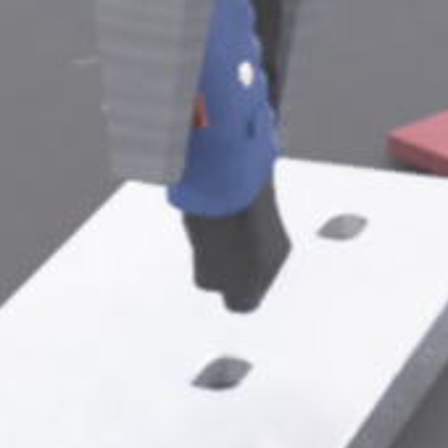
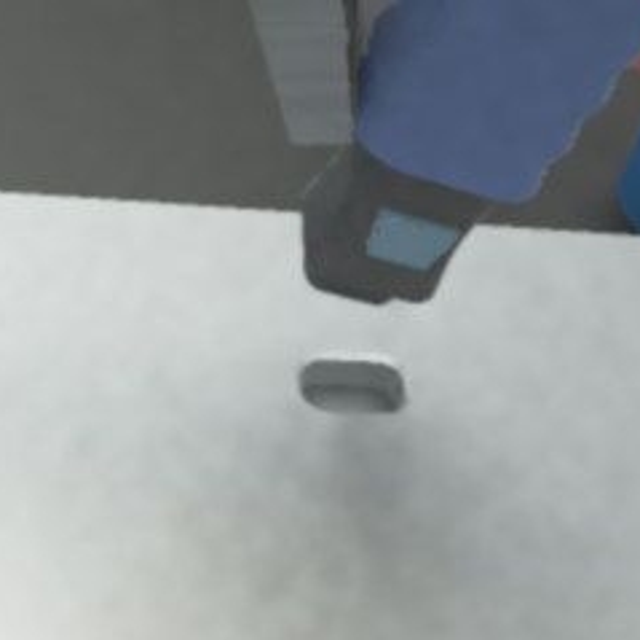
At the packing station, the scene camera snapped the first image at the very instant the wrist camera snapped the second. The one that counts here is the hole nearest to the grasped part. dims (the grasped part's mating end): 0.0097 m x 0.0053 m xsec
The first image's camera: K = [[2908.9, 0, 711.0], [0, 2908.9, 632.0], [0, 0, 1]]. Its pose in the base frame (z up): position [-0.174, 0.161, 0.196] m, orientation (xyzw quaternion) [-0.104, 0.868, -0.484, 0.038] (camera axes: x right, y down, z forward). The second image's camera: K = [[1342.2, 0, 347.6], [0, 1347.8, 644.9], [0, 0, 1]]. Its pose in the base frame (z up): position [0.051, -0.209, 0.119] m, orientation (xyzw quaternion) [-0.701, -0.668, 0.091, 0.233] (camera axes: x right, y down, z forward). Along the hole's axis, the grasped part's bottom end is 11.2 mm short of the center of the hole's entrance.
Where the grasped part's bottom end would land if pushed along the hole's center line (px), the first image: (253, 366)
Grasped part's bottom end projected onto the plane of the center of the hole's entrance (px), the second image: (327, 352)
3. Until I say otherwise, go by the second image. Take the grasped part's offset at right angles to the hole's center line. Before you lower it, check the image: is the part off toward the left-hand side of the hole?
Yes
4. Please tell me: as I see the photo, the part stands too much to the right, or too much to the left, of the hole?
Too much to the left
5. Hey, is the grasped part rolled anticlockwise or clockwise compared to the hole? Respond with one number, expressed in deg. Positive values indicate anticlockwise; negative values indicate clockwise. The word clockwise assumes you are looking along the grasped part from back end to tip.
-1.9
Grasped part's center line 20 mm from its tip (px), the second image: (444, 131)
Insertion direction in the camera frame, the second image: [-0.18, 0.45, 0.87]
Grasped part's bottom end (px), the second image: (346, 278)
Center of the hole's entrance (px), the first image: (222, 371)
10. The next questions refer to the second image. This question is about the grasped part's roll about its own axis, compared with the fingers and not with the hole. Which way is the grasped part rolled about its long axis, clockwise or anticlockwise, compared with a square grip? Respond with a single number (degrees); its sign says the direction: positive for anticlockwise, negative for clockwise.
3.2
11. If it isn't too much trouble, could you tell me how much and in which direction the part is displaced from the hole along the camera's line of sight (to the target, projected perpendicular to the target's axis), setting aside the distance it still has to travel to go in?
2.7 mm away from the camera
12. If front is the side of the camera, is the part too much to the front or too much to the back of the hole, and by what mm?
Too much to the back, 2.7 mm.
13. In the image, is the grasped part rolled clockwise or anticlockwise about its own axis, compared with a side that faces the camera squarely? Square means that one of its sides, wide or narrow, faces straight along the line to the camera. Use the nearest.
Anticlockwise
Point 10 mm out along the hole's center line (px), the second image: (373, 318)
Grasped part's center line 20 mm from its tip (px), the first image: (223, 174)
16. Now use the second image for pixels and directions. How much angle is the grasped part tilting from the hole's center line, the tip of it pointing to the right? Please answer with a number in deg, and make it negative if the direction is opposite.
-13.7
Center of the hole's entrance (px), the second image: (354, 382)
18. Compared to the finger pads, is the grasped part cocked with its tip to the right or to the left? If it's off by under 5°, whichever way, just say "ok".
Left
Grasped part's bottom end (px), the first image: (249, 293)
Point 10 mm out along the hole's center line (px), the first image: (218, 305)
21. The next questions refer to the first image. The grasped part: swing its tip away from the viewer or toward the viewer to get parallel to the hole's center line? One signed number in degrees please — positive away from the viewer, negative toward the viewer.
-11.6
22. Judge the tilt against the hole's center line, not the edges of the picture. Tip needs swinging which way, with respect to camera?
Toward the camera.
